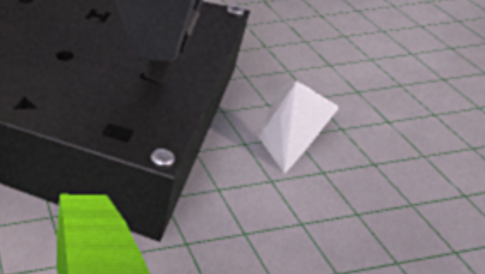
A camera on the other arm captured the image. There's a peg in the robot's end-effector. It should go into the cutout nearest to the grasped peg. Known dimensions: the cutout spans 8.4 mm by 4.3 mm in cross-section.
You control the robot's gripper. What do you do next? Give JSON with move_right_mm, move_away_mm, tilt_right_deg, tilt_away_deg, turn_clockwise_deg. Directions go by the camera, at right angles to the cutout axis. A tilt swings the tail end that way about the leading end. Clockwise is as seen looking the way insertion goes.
{"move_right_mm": -1.5, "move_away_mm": 0.4, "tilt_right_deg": -8, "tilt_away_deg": 14, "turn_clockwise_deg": 0}

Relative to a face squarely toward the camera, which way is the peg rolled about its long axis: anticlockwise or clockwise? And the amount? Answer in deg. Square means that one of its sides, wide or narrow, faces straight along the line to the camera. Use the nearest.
Hard to tell from this view: somewhere between 20° clockwise and 11° anticlockwise. A closer look or another angle would help.

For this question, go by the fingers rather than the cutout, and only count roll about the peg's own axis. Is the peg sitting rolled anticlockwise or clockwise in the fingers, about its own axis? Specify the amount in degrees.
Unclear from this view: somewhere between 8° clockwise and 23° anticlockwise. A closer look or another angle would help.

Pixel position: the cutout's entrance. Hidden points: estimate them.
(150, 78)

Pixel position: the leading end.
(155, 76)

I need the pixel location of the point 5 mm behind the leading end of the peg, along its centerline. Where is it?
(158, 67)

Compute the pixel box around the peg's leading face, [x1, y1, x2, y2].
[144, 70, 166, 83]

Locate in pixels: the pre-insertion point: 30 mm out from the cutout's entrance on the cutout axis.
(162, 2)

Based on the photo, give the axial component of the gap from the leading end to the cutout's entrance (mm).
1

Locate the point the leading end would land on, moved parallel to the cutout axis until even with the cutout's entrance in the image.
(154, 79)
